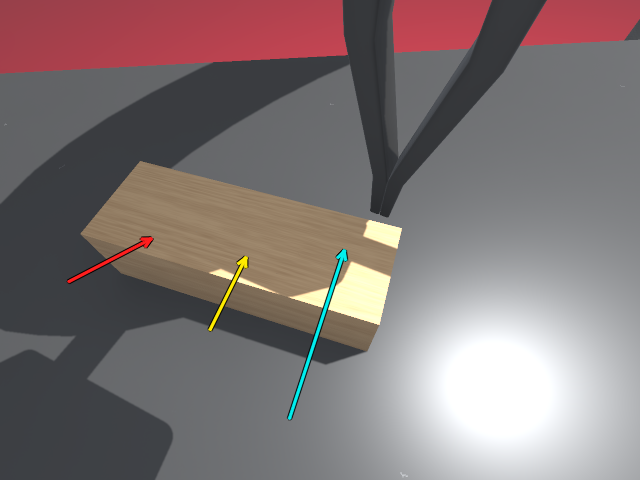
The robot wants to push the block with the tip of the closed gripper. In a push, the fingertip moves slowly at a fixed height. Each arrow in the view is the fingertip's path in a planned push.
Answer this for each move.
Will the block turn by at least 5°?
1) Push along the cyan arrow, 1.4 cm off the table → Yes
